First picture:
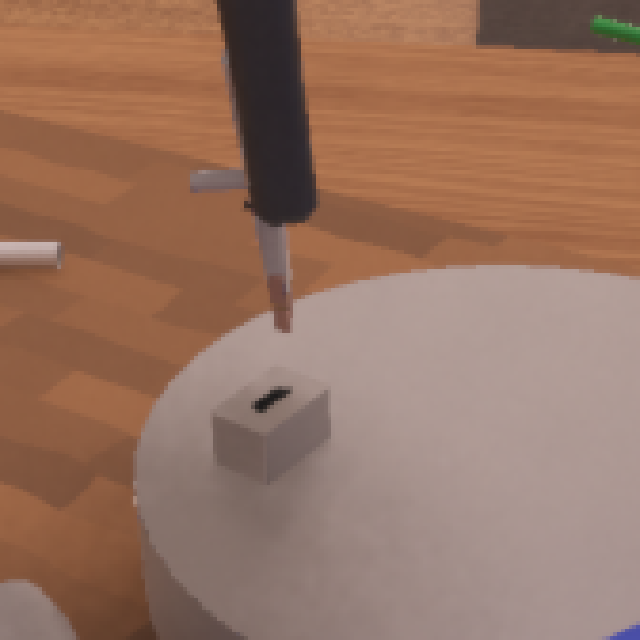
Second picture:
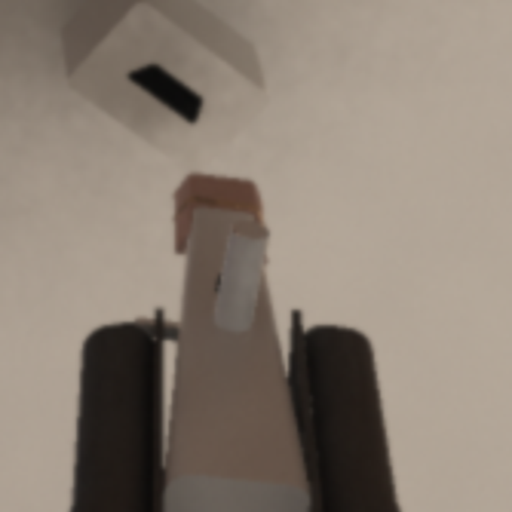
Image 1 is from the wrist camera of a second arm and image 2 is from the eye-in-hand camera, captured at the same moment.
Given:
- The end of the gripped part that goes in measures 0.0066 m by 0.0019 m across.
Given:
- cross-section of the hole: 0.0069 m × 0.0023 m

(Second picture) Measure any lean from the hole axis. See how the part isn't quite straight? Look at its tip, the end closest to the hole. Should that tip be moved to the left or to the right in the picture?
Left
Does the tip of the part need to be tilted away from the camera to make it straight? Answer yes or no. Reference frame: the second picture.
no
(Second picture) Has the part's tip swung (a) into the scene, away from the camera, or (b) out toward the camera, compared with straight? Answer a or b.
a
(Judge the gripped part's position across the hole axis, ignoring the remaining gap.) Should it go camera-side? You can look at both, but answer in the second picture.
Yes.
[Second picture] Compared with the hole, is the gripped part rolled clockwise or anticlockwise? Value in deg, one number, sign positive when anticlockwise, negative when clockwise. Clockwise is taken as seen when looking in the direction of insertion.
33
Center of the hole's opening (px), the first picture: [270, 398]
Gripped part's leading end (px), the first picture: [284, 319]
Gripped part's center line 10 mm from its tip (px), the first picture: [275, 253]
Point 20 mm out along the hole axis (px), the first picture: [263, 258]
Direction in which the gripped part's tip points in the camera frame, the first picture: [0.16, 0.80, 0.58]
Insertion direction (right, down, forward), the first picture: [0.07, 0.87, 0.50]
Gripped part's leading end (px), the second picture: [220, 187]
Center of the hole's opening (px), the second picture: [169, 91]
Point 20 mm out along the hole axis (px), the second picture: [201, 243]
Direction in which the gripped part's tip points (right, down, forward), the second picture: [-0.01, -0.59, 0.81]
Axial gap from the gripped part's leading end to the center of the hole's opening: 9.9 mm
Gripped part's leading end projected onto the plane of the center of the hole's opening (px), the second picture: [203, 115]
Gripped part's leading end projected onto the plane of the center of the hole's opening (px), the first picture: [288, 386]
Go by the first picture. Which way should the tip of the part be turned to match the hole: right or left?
Left
